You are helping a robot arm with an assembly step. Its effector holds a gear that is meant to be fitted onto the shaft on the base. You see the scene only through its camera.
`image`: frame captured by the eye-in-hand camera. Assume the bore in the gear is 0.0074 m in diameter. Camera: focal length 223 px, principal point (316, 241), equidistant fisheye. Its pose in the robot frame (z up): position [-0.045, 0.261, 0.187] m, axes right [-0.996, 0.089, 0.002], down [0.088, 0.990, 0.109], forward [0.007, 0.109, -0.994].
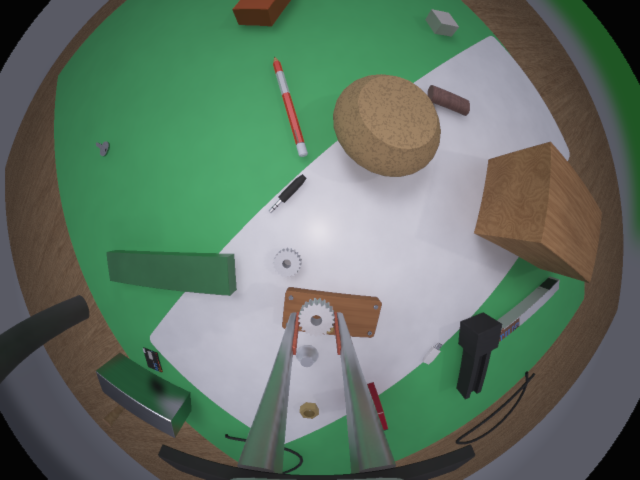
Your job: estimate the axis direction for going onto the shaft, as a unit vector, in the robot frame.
[0.00, 0.00, -1.00]
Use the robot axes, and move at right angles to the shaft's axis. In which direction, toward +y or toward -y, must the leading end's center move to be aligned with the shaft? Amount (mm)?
+y, 17 mm
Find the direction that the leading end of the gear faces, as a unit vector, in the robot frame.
[-0.04, 0.08, -1.00]
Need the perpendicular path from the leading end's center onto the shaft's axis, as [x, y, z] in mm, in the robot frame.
[-7.1, 17.4, 0.0]
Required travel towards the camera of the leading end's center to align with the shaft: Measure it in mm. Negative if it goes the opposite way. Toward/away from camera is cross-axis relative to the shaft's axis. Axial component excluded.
-17
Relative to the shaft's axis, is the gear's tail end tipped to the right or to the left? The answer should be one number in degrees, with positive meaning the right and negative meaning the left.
-2.2
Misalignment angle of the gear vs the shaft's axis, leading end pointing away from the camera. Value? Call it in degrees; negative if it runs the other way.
4.4
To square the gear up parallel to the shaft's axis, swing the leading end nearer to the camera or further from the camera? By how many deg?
nearer, 4.4 degrees
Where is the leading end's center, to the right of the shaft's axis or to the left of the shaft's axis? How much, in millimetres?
left, 7 mm
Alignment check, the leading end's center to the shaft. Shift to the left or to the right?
right
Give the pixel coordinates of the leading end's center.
(317, 313)
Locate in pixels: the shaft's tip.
(328, 329)
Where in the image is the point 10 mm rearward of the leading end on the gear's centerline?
(316, 319)
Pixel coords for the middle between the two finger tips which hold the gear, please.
(316, 315)
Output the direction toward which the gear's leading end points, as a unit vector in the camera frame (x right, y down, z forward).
[0.04, -0.04, 1.00]
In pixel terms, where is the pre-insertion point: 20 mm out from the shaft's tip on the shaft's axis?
(330, 343)
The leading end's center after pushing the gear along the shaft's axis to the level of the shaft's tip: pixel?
(317, 309)
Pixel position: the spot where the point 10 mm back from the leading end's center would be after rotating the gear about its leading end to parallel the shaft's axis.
(317, 320)
